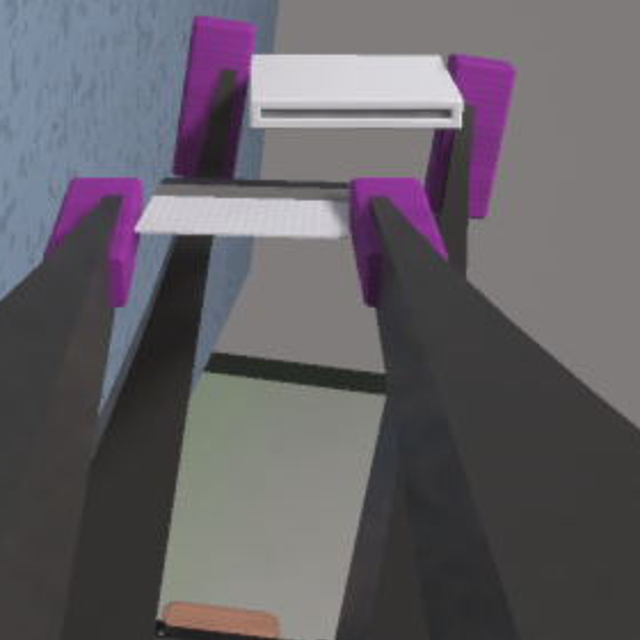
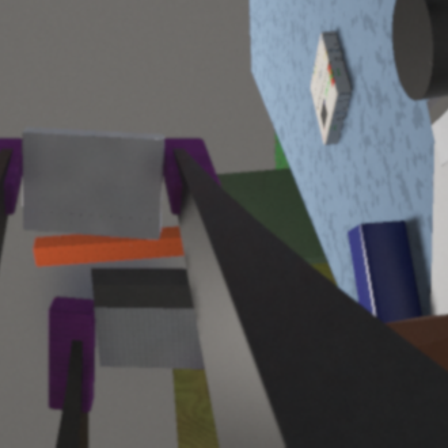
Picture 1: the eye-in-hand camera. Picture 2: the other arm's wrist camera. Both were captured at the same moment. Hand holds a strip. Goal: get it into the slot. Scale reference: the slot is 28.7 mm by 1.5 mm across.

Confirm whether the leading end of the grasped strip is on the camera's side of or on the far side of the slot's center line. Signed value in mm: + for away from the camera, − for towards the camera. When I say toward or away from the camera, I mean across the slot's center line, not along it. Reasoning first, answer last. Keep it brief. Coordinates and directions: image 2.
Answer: Image 2: leading end at [152, 269], slot at [91, 231]
Image 1: leading end at [255, 181], slot at [356, 114]
Let g be the gap along the axis, d the offset away from image 2's camera, and s the offset to the right in image 2
s ≈ 14.2 mm
In image 2 it looks 7.9 mm out along the axis: 0.93 g - 0.38 d + 0.02 s = 7.9
In image 1 it looks 6.0 mm out along the axis: 0.33 g - 0.88 d - 0.34 s = 6.0
Solving: g = 3.7 mm, d = -10.9 mm
Final answer: -10.9
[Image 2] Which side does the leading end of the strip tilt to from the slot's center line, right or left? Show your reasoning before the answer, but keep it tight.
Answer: Leading end at [152, 269]
20 mm back along its center line: [157, 344]
If it were straight, that would be at [149, 350]
The difference has a component of 8.2 px right
At about 4.37 px/mm, that's 8.2 / 4.37 = 1.9 mm
Its back end leans asin(1.9 / 20) = 5° that way, so its leading end points left
Final answer: Left
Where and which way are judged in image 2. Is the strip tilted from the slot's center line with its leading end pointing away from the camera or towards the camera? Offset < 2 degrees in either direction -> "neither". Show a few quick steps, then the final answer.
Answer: Leading end at [152, 269]
20 mm back along its center line: [157, 344]
If it were straight, that would be at [149, 350]
The difference has a component of 5.0 px away from the camera
At about 2.33 px/mm, that's 5.0 / 2.33 = 2.1 mm
Its back end leans asin(2.1 / 20) = 6° that way, so its leading end points towards the camera
Final answer: Towards
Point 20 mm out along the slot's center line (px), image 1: [368, 161]
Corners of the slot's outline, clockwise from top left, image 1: [261, 109], [451, 110], [451, 119], [261, 119]
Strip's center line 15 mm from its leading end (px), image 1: [247, 209]
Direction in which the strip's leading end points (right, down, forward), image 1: [0.06, -0.25, 0.97]
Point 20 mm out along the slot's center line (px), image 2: [90, 309]
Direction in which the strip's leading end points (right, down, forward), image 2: [-0.08, -0.94, -0.34]
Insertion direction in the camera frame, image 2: [0.02, -0.97, -0.24]
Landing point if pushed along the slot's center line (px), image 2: [153, 252]
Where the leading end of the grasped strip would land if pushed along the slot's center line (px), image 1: [255, 172]
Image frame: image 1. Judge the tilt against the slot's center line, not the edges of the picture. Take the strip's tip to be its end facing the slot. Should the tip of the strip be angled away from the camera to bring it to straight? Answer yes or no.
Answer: no
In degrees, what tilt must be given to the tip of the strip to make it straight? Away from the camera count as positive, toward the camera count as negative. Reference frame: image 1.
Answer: -7°
